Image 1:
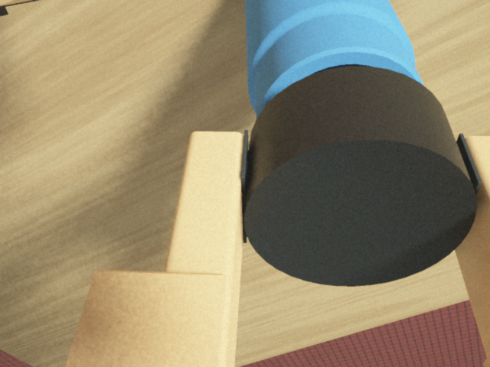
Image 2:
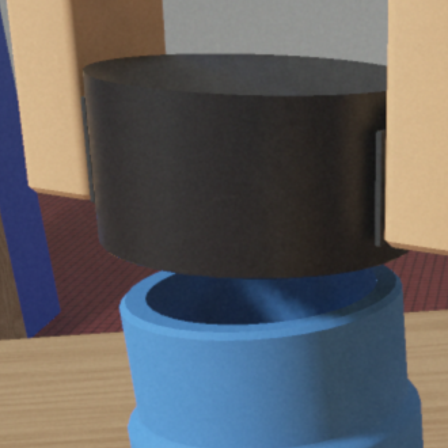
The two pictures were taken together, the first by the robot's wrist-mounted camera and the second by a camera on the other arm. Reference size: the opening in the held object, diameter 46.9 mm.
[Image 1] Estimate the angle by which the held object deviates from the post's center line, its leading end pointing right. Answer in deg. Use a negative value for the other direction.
+4
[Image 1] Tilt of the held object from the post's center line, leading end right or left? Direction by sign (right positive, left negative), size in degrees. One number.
+4
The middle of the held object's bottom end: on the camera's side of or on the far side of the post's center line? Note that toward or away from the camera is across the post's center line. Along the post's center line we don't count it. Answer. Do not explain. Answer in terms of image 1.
Far side
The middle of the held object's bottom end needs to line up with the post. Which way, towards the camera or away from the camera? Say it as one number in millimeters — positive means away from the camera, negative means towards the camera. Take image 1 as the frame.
-1.3
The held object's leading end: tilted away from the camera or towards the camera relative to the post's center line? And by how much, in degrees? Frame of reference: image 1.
1° towards
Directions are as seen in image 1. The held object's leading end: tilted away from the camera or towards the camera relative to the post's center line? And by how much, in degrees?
1° towards
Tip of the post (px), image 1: x=341, y=126
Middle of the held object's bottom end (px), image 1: x=346, y=149
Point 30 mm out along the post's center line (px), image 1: x=362, y=207
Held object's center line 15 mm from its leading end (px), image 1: x=352, y=191
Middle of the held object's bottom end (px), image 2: x=261, y=235
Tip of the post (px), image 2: x=262, y=286
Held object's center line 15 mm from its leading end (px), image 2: x=258, y=140
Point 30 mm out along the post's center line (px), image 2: x=240, y=95
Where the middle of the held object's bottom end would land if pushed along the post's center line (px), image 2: x=266, y=284
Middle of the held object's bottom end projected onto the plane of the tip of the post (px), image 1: x=341, y=130
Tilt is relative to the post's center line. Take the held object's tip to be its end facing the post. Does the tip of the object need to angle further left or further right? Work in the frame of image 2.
Further right
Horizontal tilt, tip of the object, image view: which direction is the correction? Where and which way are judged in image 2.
Right
